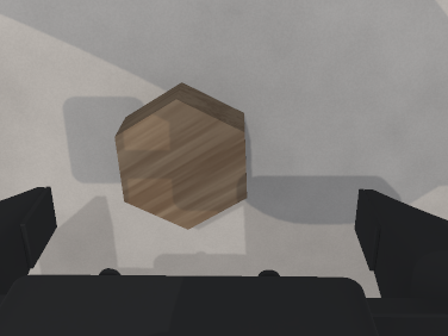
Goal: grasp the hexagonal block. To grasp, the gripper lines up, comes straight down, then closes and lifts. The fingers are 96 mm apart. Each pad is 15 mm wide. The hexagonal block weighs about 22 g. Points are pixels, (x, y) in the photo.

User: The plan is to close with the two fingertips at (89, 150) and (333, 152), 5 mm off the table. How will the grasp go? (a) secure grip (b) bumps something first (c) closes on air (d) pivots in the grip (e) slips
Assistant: a
